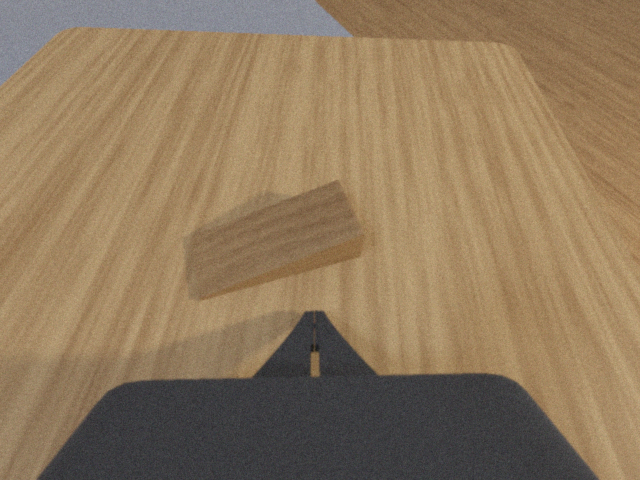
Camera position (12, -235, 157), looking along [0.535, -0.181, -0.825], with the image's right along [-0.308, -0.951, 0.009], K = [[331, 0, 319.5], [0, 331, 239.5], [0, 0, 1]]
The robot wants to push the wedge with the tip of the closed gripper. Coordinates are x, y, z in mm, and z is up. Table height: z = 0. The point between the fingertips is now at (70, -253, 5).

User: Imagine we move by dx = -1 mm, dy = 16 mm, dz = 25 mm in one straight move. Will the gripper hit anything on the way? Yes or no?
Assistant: No

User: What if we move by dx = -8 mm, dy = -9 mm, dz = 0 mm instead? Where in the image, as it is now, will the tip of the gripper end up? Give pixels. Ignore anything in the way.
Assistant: (337, 322)
